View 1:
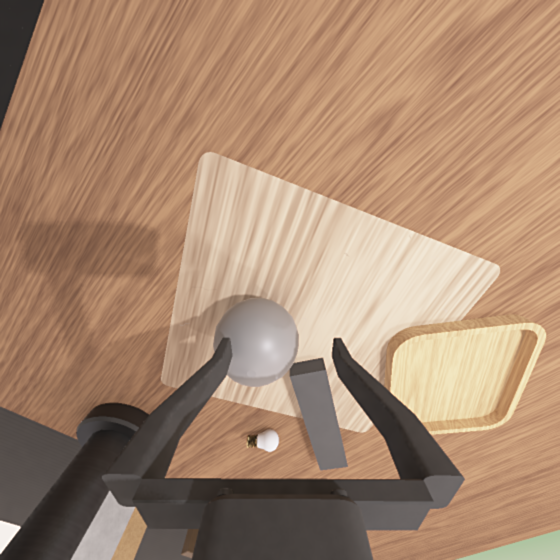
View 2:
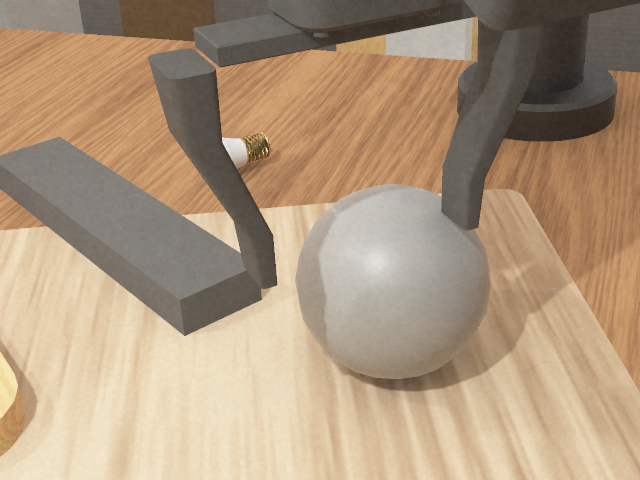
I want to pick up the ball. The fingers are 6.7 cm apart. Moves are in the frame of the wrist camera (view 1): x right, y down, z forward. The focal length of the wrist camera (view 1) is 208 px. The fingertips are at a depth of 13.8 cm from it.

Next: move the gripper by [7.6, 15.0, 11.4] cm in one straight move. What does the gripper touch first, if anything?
The ball

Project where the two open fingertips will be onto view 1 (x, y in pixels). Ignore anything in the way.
[315, 440] and [371, 440]

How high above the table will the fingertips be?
2.0 cm

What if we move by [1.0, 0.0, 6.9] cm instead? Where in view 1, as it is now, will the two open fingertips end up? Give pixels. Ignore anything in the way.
[257, 325] and [324, 325]

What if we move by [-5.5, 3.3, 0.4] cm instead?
[152, 394] and [250, 394]
